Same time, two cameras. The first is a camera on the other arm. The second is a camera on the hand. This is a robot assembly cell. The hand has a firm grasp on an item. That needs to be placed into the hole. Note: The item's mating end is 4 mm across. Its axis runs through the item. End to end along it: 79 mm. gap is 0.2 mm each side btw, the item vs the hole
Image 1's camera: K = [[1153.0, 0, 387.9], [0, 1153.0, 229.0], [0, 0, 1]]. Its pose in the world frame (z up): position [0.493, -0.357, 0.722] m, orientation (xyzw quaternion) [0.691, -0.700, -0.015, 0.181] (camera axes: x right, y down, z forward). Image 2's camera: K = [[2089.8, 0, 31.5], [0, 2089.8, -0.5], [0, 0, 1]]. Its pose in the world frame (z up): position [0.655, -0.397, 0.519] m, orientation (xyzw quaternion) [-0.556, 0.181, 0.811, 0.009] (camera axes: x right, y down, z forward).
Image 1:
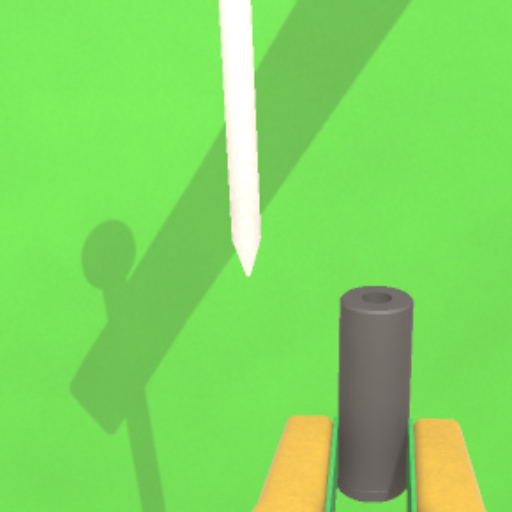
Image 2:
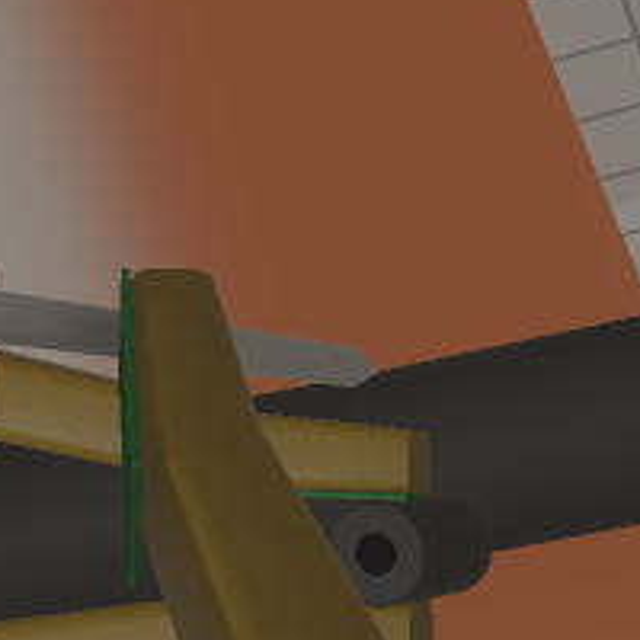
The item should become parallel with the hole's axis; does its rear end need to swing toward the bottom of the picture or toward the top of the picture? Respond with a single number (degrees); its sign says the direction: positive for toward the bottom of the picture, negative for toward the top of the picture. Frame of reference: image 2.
+0.7
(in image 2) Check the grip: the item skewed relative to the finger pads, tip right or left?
Right
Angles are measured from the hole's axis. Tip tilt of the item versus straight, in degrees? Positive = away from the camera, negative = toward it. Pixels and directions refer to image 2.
-9.7°
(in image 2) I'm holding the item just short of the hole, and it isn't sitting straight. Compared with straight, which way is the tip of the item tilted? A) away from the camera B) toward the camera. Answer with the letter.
B
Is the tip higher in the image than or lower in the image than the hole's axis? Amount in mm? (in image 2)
Higher, 18.4 mm
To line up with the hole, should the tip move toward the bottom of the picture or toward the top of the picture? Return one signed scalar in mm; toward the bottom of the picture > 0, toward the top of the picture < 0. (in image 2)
+18.4
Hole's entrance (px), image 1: (376, 297)
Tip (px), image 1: (248, 275)
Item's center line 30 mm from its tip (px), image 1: (238, 75)
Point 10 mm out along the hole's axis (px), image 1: (378, 231)
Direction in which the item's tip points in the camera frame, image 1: [-0.01, 0.88, 0.47]
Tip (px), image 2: (375, 370)
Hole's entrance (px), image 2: (375, 554)
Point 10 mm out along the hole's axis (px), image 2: (348, 557)
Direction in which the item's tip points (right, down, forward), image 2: [0.56, 0.20, 0.80]
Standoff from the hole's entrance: 2.6 mm
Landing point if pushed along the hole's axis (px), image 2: (381, 371)
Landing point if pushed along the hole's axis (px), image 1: (248, 292)
